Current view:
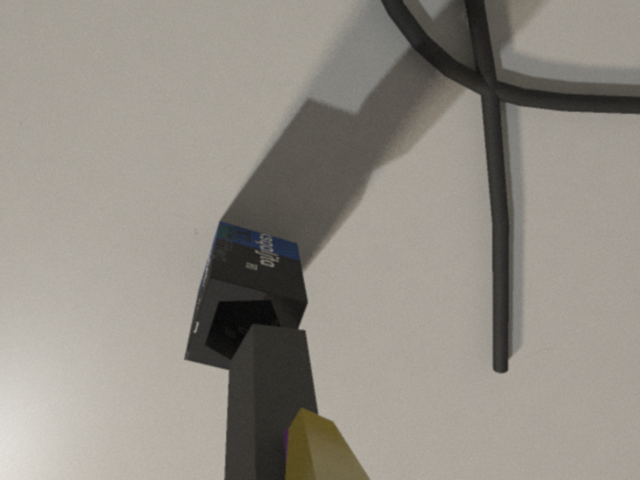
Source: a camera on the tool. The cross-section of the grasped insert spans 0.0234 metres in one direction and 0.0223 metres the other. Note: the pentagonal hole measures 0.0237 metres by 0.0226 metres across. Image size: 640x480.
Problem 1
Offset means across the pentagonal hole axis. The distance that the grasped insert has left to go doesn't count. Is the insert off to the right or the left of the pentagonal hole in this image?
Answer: The right
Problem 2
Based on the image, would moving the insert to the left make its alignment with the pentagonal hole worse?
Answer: No
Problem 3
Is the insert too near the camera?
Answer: No
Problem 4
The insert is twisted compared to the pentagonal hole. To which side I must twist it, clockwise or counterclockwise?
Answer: Counterclockwise
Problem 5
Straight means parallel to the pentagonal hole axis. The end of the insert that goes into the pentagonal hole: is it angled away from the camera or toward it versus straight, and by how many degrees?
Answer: Toward the camera, 5°
